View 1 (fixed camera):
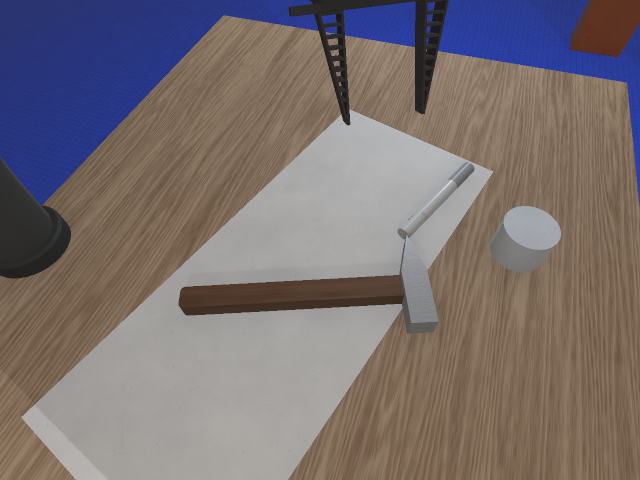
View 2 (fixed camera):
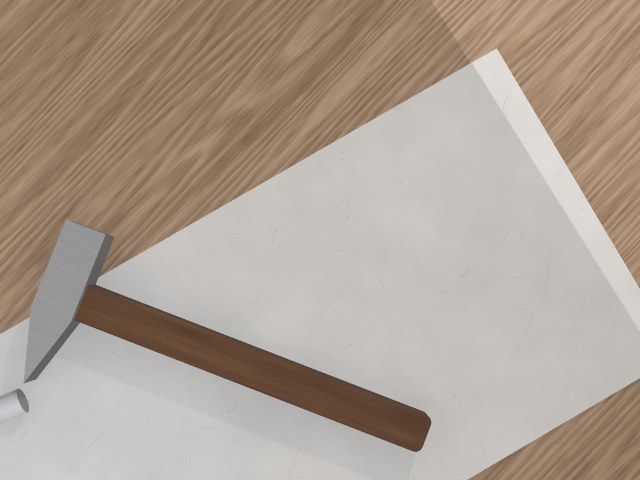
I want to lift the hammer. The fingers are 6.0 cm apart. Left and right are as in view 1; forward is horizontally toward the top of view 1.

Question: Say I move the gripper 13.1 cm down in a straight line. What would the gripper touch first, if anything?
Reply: Nothing
